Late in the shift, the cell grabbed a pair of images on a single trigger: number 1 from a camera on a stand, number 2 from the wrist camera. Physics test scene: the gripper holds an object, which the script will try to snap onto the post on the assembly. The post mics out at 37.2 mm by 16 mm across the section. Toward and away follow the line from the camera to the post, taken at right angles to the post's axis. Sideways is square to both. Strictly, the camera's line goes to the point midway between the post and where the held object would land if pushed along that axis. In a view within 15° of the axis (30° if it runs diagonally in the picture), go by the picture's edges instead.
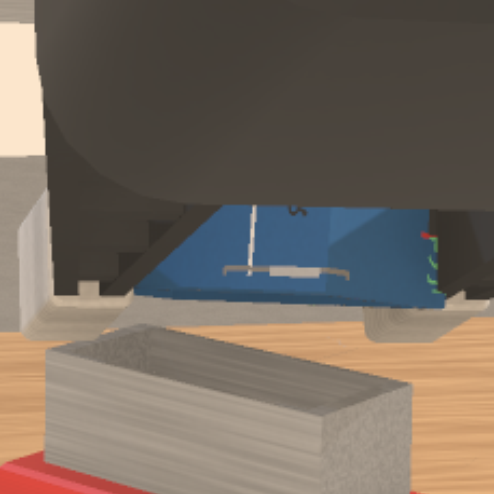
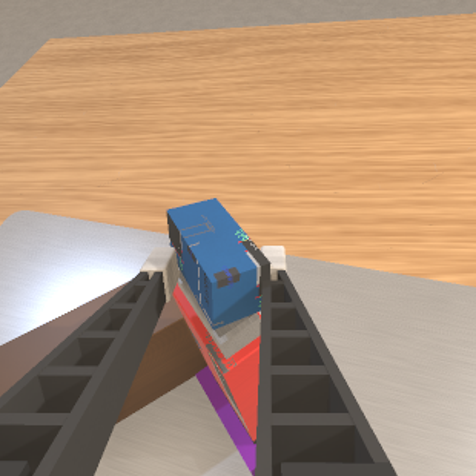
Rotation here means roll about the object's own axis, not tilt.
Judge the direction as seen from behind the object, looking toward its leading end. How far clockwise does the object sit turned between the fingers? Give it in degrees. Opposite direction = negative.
-30.2
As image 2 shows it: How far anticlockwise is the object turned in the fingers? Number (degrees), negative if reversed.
30.2
